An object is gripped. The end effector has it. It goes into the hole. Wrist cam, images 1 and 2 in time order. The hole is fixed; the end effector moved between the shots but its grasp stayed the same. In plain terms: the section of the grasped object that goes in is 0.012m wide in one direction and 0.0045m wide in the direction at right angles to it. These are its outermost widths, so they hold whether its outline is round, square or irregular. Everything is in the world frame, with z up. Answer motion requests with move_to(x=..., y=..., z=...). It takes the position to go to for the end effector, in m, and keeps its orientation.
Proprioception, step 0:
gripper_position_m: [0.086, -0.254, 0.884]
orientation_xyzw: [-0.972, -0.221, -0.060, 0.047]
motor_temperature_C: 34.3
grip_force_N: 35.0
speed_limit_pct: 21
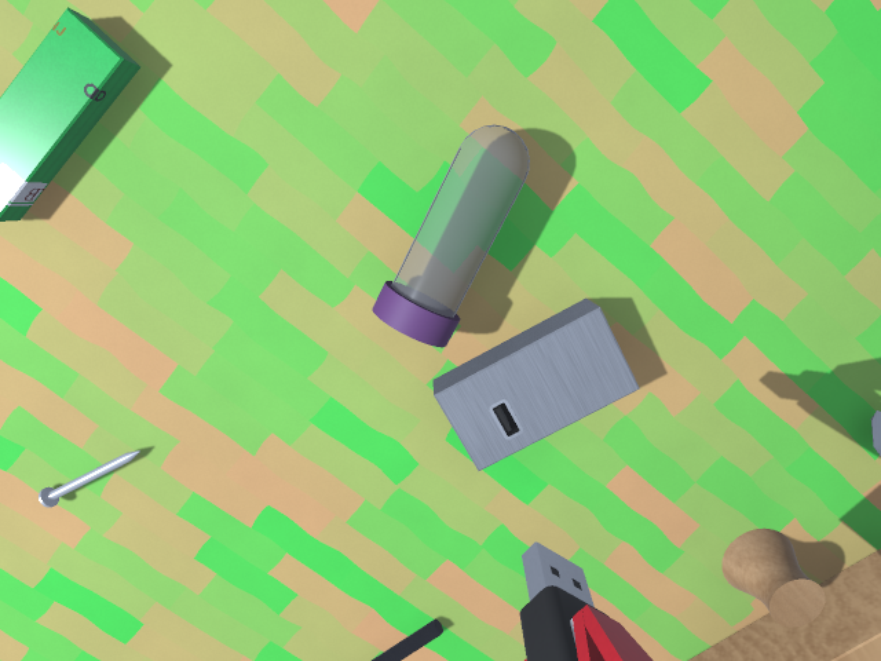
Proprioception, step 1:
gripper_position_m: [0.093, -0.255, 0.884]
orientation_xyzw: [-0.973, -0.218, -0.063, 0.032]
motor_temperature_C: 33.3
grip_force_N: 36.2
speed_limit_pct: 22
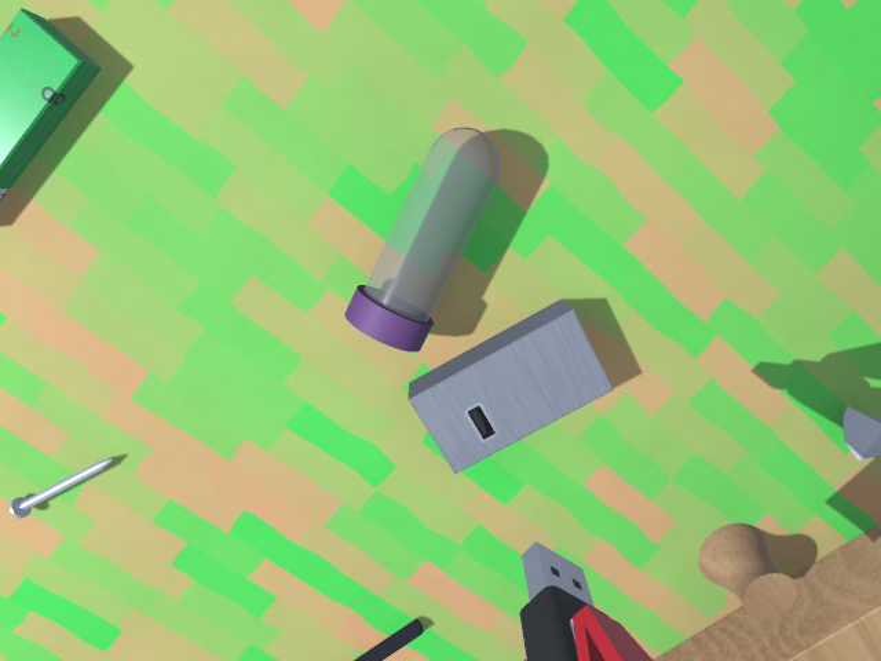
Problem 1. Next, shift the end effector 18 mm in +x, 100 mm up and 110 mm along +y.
move_to(x=0.111, y=-0.145, z=0.984)
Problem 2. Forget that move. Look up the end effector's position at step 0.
[0.086, -0.254, 0.884]
